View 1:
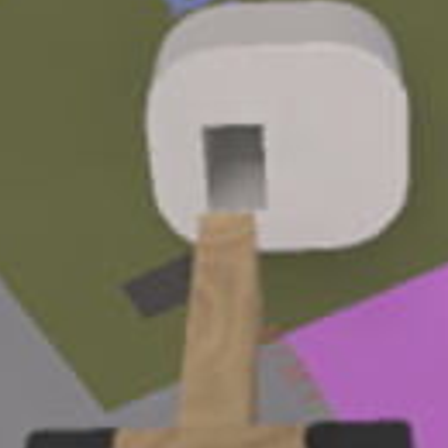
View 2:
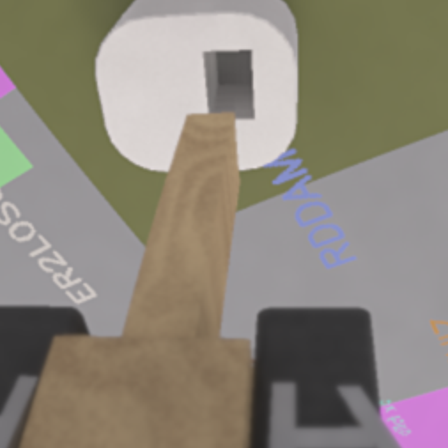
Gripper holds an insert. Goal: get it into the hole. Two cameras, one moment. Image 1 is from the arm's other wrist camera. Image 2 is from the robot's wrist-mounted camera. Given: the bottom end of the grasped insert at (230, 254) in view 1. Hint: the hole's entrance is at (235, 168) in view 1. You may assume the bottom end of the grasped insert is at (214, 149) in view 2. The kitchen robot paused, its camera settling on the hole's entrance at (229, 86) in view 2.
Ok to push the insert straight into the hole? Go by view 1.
Yes. It's lined up and straight, so push it straight in.
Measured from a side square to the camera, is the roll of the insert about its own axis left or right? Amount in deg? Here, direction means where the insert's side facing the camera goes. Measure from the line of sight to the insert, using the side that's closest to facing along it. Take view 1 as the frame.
7° left
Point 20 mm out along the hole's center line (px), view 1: (230, 247)
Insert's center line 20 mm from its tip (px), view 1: (224, 357)
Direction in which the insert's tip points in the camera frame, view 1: [0.02, -0.64, 0.77]
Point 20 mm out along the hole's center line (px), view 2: (215, 148)
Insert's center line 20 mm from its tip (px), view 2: (194, 244)
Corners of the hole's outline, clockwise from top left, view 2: (202, 51), (251, 49), (255, 119), (208, 120)
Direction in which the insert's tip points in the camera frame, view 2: [0.00, -0.70, 0.72]
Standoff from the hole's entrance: 21.1 mm
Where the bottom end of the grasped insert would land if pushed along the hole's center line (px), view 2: (229, 83)
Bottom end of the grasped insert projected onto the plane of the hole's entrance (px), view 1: (235, 171)
